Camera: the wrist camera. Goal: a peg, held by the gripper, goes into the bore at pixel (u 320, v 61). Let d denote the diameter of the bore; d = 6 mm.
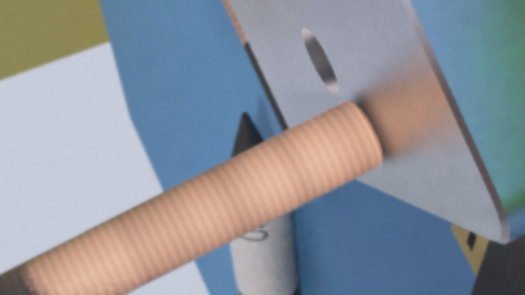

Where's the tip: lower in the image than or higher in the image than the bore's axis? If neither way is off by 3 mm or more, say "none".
Lower
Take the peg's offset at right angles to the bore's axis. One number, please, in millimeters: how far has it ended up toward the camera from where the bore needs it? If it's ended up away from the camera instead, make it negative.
+4.1 mm
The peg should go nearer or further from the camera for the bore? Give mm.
Further, 4.1 mm.
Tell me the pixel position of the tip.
(366, 131)
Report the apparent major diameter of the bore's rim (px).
75 px
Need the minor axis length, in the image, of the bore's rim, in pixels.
16 px
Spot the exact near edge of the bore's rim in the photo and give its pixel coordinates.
(327, 56)
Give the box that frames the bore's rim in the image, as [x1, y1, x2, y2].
[302, 27, 338, 94]
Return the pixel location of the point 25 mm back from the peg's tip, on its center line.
(76, 277)
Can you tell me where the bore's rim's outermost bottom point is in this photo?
(337, 94)
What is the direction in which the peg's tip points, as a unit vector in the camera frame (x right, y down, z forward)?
[0.89, -0.44, 0.08]
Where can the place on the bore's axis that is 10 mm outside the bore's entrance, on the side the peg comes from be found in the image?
(210, 116)
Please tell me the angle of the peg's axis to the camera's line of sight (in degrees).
77°
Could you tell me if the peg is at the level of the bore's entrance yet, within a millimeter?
Yes
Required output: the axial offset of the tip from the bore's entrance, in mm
0.1 mm
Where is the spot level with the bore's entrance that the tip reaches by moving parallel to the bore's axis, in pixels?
(368, 130)
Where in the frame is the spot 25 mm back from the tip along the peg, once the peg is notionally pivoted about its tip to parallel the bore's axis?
(76, 277)
